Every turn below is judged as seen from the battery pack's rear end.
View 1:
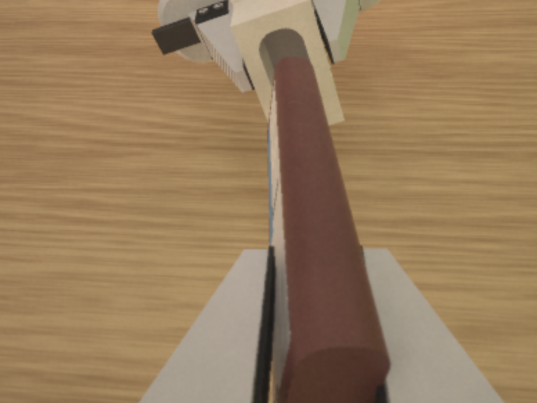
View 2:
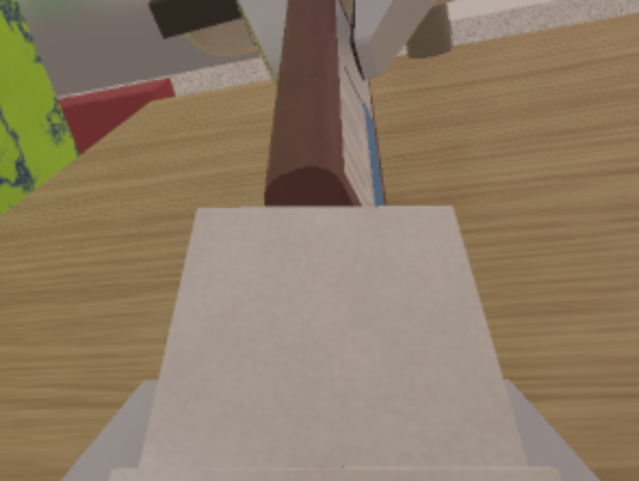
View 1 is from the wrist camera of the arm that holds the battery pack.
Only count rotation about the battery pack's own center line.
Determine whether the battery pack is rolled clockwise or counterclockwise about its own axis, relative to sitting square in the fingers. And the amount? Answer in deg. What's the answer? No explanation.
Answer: clockwise, 9 deg
